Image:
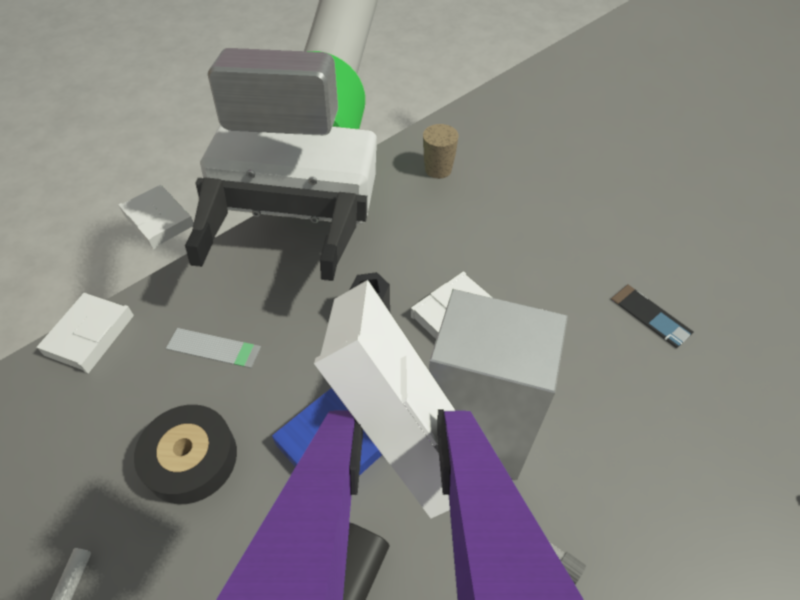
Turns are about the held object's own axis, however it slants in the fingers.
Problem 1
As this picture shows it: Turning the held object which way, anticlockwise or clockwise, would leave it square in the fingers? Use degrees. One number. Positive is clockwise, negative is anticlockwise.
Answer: 31
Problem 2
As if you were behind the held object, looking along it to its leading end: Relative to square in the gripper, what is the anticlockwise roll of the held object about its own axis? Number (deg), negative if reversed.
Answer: 31
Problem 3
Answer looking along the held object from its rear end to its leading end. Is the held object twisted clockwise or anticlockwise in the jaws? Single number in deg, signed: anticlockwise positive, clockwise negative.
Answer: 31
